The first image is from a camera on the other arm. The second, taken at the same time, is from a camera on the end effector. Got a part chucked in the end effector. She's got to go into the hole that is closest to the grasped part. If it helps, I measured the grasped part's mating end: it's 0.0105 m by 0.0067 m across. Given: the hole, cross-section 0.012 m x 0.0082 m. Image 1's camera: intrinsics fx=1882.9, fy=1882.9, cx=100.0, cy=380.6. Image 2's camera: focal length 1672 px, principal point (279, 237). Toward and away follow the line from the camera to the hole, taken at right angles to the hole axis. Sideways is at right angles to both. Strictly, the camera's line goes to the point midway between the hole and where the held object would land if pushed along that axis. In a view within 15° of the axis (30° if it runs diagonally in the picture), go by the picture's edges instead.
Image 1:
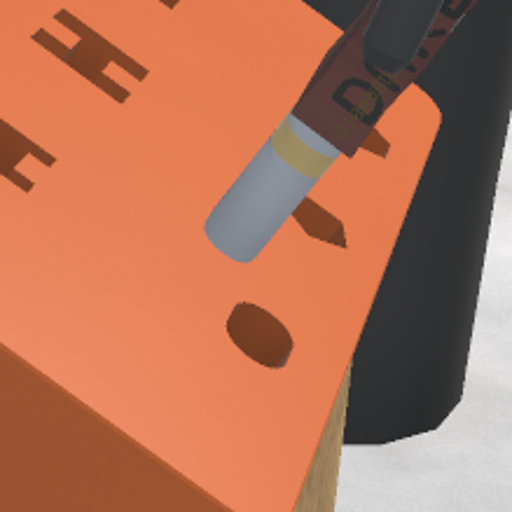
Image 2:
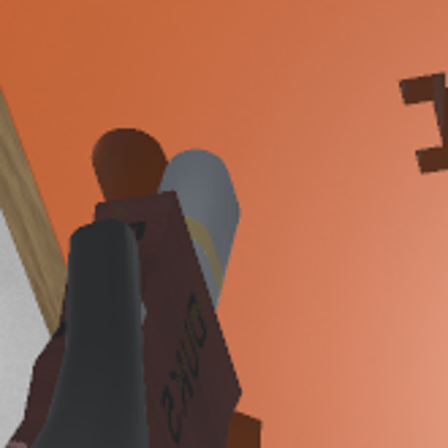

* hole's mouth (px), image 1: (260, 334)
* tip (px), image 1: (231, 236)
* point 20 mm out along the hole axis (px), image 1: (365, 204)
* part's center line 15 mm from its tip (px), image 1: (313, 133)
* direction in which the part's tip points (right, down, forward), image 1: [-0.54, 0.68, 0.49]
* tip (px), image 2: (203, 191)
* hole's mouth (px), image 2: (134, 177)
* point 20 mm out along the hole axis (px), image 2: (98, 279)
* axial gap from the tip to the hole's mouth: 8.3 mm
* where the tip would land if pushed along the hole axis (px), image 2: (214, 152)
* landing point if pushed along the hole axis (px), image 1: (190, 290)
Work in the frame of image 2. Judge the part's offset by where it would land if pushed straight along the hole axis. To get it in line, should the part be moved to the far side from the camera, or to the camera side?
To the far side from the camera, 5.9 mm.
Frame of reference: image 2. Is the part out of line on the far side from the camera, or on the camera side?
On the camera side, 5.9 mm.
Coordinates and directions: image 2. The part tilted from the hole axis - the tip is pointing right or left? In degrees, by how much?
0 degrees
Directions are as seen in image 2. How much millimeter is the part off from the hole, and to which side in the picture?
7.3 mm to the right
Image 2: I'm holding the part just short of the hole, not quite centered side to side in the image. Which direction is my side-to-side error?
Rightward.
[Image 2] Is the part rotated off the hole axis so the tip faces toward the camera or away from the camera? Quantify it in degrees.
toward, 1 degree
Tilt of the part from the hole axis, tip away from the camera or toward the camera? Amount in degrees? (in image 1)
toward, 1 degree
